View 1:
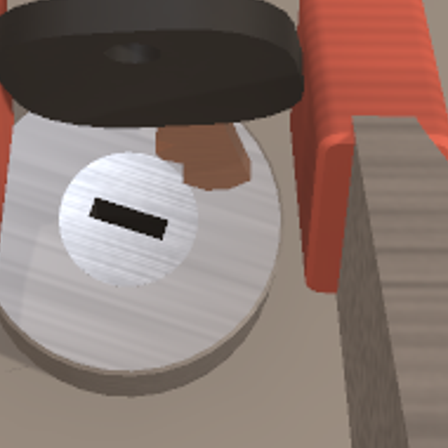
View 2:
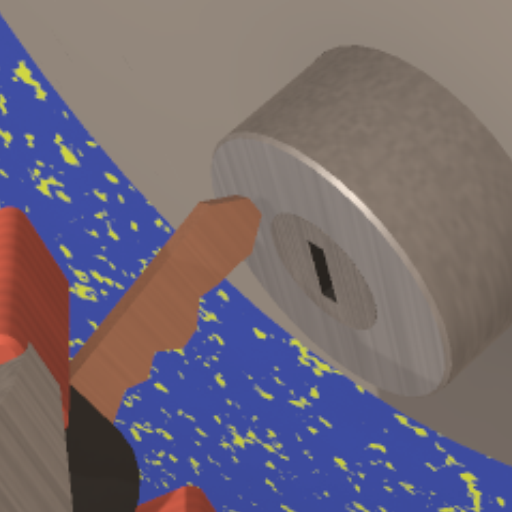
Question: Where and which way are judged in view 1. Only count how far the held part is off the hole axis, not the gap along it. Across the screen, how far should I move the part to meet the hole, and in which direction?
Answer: 8.1 mm to the left
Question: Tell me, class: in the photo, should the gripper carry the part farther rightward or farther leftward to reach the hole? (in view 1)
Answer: It should carry it farther leftward.
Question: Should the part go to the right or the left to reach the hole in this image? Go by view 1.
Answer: The left
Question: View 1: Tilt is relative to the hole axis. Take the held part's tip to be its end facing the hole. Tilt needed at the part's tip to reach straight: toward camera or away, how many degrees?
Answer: Toward, 2.2°
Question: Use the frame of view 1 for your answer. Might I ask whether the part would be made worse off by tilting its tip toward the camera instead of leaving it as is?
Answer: No
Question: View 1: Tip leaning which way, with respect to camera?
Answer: Away from the camera.
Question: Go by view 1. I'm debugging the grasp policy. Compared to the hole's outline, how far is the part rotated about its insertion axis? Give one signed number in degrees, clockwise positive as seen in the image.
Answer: -17.8°
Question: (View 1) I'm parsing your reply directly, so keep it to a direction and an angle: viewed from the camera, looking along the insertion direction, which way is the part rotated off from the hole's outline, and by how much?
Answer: counterclockwise 17.8°
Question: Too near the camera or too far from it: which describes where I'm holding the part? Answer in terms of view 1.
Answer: Too far from it.
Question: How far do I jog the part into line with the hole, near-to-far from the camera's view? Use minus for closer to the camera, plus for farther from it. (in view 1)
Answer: -3.8 mm
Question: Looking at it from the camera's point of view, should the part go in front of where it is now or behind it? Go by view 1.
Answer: front
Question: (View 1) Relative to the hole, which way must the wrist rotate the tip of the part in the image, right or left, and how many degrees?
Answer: Left, 10.9 degrees
